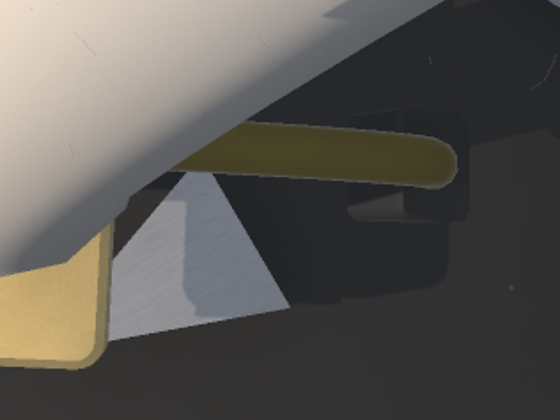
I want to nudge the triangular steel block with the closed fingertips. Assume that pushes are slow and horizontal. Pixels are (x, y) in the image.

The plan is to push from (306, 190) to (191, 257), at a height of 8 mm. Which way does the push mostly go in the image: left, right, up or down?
left

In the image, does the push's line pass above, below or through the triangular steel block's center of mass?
Through it

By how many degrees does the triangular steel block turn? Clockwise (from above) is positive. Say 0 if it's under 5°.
0
